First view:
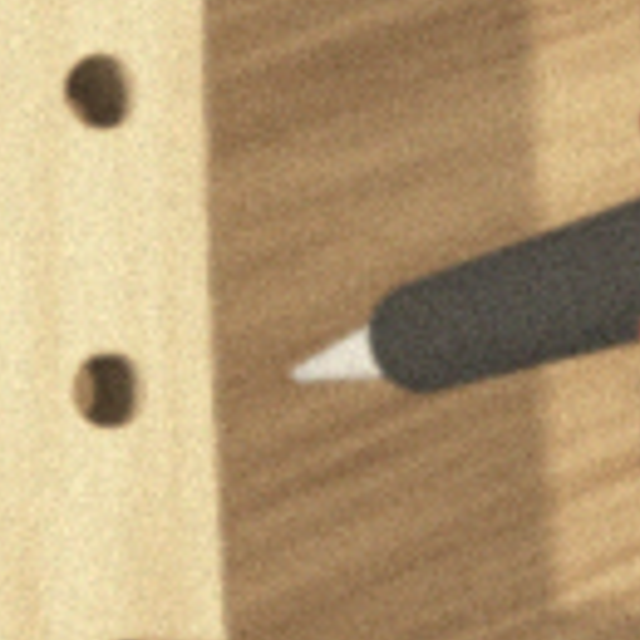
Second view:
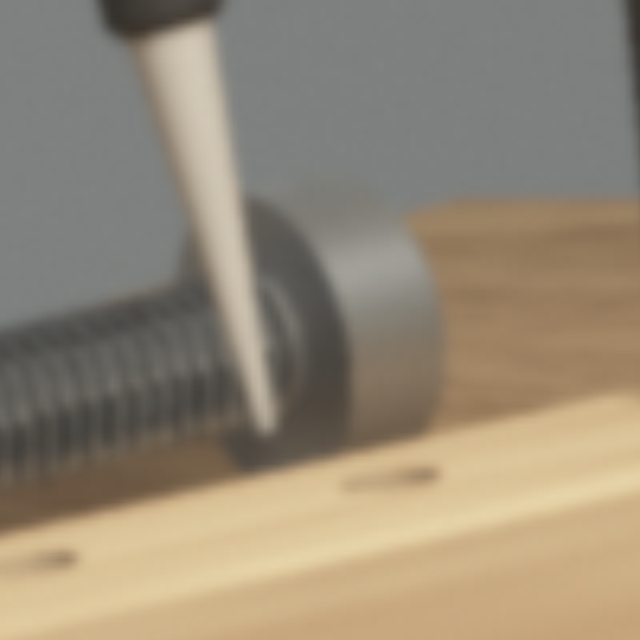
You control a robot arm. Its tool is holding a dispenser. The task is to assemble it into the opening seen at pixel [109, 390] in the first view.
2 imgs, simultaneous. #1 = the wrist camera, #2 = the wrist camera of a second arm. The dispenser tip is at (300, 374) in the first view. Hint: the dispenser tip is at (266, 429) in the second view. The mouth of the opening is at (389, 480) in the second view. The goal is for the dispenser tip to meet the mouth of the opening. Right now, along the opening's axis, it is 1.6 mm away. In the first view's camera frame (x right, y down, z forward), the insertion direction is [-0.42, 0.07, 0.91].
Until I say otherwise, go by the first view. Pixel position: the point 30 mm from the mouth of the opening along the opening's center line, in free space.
(169, 390)
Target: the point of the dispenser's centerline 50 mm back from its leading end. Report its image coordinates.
(496, 314)
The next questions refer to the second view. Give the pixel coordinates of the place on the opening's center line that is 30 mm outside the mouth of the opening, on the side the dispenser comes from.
(338, 77)
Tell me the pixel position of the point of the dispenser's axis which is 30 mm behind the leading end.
(175, 57)
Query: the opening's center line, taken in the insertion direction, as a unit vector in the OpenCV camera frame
[0.17, 0.96, 0.21]
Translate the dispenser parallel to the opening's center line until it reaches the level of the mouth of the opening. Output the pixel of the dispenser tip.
(268, 449)
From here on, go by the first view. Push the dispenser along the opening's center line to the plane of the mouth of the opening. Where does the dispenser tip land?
(296, 374)
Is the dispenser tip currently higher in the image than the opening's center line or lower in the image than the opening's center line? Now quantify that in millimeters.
Higher, 1.7 mm
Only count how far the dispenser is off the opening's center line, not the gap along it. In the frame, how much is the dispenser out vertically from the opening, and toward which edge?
1.7 mm, toward the top edge
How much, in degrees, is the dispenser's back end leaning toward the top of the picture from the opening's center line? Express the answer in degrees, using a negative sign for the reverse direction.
+5
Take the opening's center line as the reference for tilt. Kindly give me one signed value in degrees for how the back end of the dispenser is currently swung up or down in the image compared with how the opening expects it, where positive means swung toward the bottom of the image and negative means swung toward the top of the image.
-5°
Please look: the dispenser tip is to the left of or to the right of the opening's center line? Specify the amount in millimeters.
Right, 18.6 mm
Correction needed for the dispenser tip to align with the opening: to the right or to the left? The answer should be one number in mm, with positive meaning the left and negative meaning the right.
+18.6
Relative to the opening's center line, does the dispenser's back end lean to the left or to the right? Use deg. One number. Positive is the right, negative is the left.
+3
